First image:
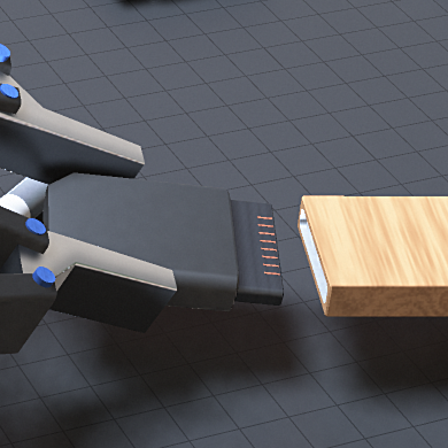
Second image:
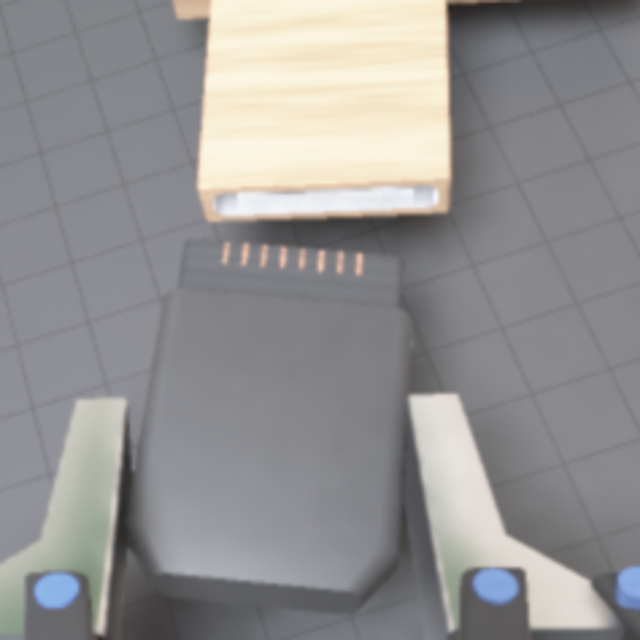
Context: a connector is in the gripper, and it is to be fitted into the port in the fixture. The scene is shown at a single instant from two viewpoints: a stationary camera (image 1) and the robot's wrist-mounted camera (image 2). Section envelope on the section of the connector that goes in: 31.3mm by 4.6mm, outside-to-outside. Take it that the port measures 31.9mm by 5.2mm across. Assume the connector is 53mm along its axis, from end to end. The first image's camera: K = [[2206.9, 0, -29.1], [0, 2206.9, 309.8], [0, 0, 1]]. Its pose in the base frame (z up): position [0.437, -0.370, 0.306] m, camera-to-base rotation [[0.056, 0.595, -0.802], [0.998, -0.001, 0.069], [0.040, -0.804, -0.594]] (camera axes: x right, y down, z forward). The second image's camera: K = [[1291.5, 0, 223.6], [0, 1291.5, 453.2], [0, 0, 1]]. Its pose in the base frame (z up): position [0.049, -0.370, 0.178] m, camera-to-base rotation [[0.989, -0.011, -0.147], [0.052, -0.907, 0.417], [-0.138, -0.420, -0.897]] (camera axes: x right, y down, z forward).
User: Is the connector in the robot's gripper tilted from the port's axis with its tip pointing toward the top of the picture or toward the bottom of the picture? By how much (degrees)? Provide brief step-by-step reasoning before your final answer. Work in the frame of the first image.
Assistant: Tip at (275, 253)
50 mm back along its center line: (57, 231)
If it were straight, that would be at (56, 253)
The difference has a component of 21.9 px toward the top of the picture
At about 4.45 px/mm, that's 21.9 / 4.45 = 4.9 mm
Its tail end leans asin(4.9 / 50) = 6° that way, so its tip points toward the bottom of the picture
=> Down, 6 degrees

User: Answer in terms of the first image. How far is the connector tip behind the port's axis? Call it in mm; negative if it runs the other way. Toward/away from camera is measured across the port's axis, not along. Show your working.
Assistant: The first image: tip at (275, 253), port at (313, 254)
The second image: tip at (293, 256), port at (324, 200)
Let g be the gap along the axis, d the offset away from the first image's camera, and s the offset downward in the first image
s ≈ -0.2 mm
In the first image it looks 8.3 mm out along the axis: 0.98 g + 0.22 d = 8.3
In the second image it looks -4.2 mm across the axis (right is positive): -0.77 d + 0.64 s = -4.2
Solving: g = 7.3 mm, d = 5.3 mm
=> 5.3

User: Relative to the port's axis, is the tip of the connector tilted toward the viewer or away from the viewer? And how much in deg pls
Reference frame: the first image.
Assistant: 0 degrees

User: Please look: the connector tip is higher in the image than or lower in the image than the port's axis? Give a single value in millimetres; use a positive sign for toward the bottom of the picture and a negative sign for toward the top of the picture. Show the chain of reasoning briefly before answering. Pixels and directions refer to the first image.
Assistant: Tip at (275, 253), port at (313, 254)
Gap along the axis ≈ 7.4 mm
Pushed straight in, it lands at (307, 253)
Its miss has a component of 1.1 px toward the top of the picture
Scale that way ≈ 4.44 px/mm
Offset = 1.1 / 4.44 = 0.2 mm
=> -0.2

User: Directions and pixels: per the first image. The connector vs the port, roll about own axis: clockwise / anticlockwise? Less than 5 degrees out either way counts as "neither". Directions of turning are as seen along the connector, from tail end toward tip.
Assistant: Clockwise

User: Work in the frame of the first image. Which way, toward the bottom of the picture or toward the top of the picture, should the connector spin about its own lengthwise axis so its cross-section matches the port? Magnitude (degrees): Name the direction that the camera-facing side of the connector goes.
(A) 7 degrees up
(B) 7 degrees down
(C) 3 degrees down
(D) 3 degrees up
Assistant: A
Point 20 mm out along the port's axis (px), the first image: (224, 254)
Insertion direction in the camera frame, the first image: [1.00, 0.00, 0.07]
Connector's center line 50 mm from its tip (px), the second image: (258, 575)
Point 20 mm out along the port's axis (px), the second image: (321, 321)
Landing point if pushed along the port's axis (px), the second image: (294, 213)
